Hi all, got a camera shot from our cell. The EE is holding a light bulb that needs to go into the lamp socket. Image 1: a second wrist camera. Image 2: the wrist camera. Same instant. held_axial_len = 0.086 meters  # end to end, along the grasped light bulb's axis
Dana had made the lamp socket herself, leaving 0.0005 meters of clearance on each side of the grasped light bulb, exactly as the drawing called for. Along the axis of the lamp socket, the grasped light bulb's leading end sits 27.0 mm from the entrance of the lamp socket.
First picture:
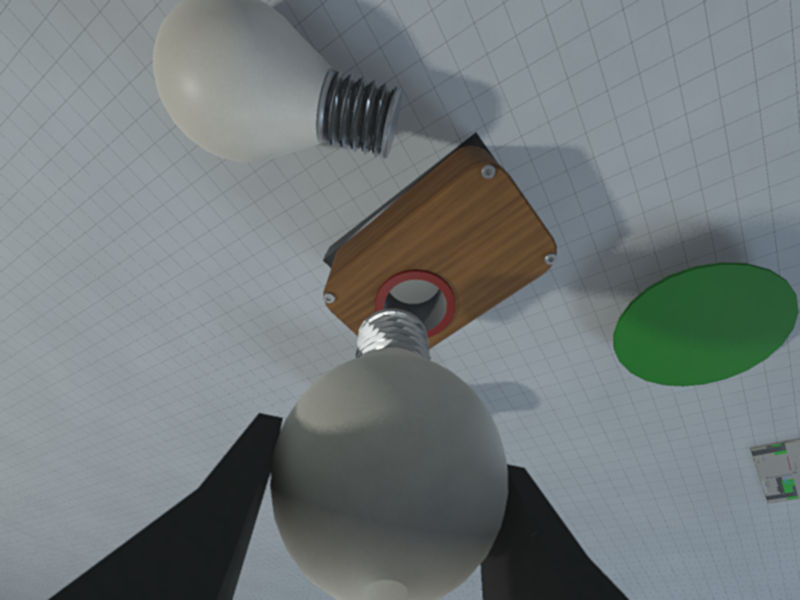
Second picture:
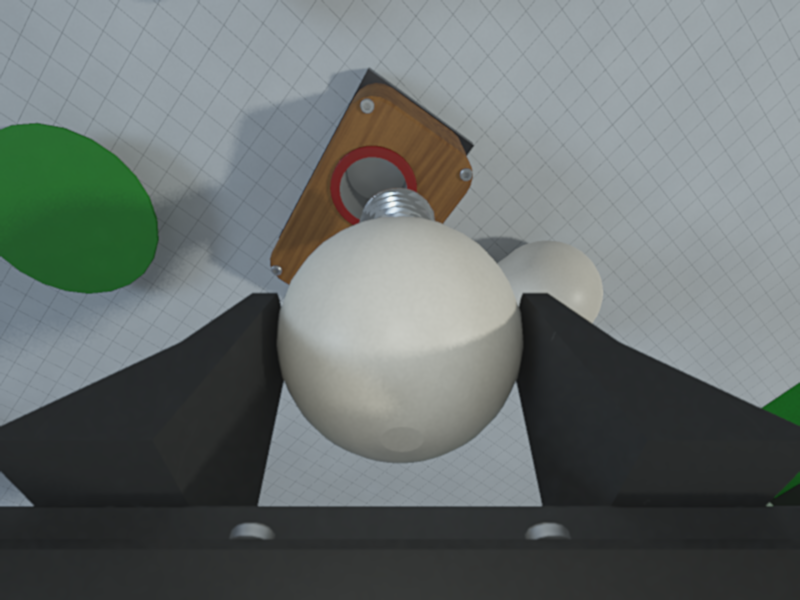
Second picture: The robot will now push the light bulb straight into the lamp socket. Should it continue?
No. Tilt the light bulb's back end 3° to the near side, pivoting on its leading end. Move the light bulb 10 mm left. Then guide it straight in.

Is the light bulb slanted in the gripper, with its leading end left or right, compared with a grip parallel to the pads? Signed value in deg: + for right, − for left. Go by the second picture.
-1
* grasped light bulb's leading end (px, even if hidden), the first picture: (393, 337)
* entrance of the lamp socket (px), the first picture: (415, 307)
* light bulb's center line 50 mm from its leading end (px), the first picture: (390, 440)
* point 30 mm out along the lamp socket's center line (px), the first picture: (417, 349)
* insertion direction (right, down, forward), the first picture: [0.00, -0.50, 0.86]
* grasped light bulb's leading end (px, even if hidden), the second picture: (397, 221)
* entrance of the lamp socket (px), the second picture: (373, 191)
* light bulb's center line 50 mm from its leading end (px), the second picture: (399, 313)
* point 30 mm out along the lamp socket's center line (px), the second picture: (369, 222)
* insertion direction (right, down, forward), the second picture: [0.00, -0.57, 0.82]
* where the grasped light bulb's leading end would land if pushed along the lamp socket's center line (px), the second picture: (397, 193)
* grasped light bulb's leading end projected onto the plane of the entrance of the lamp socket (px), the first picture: (394, 300)

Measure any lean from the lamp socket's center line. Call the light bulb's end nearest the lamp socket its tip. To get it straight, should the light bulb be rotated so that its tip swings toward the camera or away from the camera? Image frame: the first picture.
Toward the camera

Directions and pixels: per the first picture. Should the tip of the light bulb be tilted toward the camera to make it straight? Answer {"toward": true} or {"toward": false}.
{"toward": true}
